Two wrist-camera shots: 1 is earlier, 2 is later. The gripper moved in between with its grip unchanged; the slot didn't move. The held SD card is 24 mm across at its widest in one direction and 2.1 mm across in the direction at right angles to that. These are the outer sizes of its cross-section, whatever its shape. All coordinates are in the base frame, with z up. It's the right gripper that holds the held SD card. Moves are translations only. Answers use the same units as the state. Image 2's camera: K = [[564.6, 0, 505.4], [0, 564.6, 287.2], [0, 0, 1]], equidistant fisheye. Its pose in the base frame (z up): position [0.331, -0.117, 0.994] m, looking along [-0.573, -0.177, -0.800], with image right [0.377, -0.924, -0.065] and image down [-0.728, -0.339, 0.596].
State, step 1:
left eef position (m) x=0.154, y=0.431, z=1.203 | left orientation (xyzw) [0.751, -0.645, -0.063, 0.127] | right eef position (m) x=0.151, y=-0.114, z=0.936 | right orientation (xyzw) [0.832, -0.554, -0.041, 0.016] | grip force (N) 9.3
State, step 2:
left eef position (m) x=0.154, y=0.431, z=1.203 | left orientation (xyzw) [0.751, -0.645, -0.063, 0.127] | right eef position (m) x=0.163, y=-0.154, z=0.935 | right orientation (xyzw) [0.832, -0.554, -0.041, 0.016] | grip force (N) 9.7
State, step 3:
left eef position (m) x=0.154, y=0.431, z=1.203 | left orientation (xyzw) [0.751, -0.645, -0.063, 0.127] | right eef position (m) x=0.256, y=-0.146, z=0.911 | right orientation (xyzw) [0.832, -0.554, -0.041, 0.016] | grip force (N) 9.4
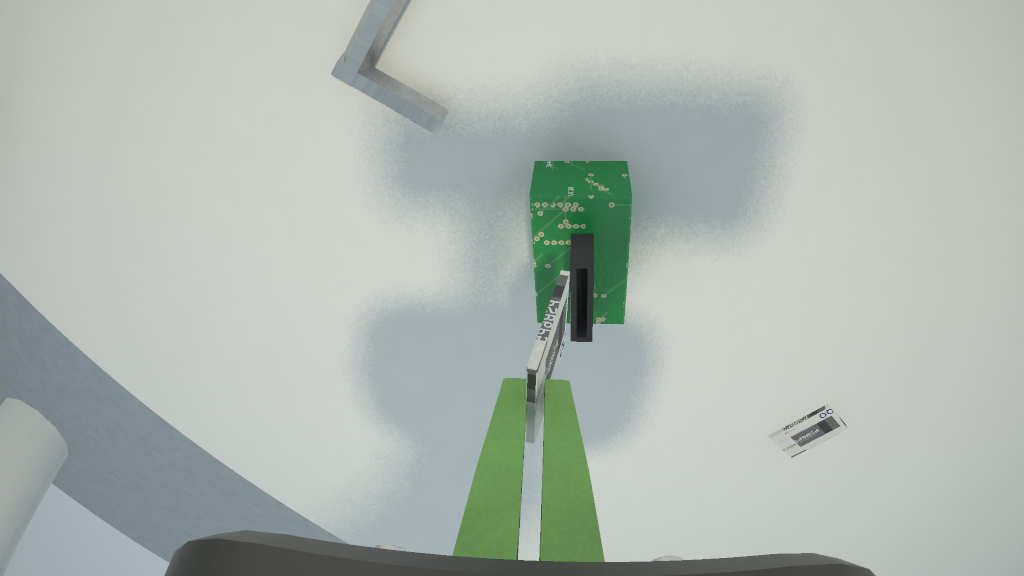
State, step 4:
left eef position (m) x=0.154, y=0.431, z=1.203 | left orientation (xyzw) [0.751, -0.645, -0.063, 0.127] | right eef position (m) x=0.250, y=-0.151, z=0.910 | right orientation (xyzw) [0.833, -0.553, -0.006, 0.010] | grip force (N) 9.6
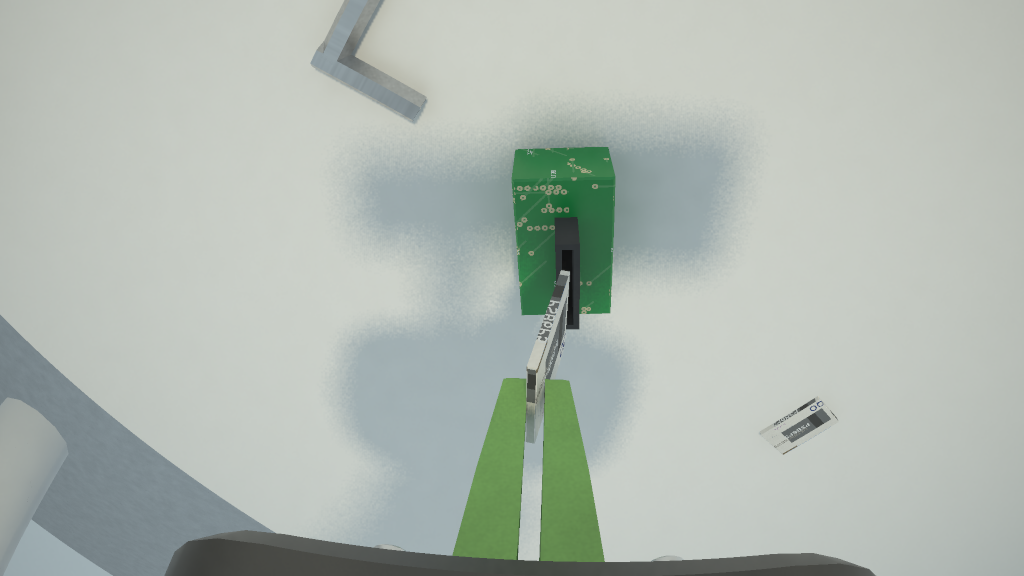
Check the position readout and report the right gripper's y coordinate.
-0.151 m

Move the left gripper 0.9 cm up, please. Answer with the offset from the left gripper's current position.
x=0.000, y=0.000, z=0.009

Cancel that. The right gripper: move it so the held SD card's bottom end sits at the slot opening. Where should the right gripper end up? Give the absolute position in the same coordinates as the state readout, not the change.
x=0.248, y=-0.154, z=0.897
